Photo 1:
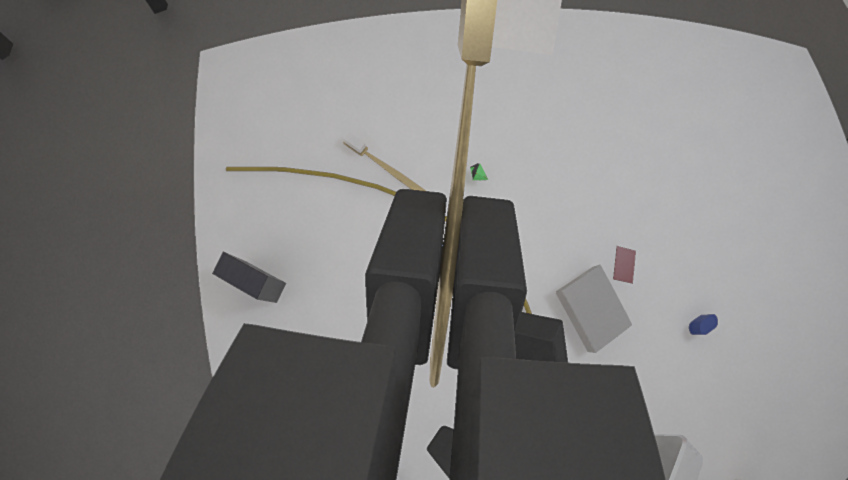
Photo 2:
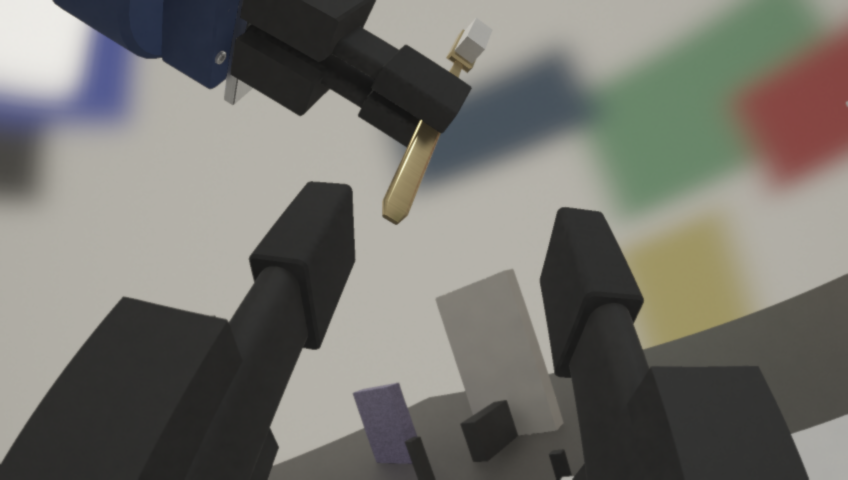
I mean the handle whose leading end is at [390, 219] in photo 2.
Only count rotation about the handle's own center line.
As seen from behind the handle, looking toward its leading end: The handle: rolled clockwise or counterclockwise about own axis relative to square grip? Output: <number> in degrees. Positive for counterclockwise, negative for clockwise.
+5
